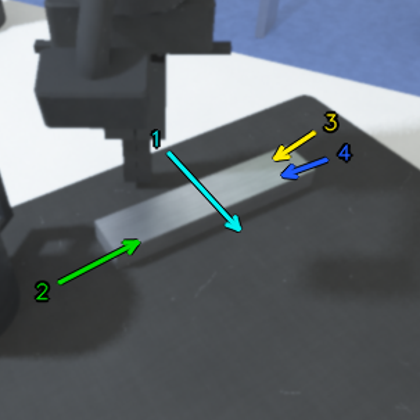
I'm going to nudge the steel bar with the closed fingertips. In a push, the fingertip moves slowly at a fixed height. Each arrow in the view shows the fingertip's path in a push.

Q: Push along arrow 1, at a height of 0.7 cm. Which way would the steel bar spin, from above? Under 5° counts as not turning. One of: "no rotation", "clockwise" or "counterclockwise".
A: clockwise
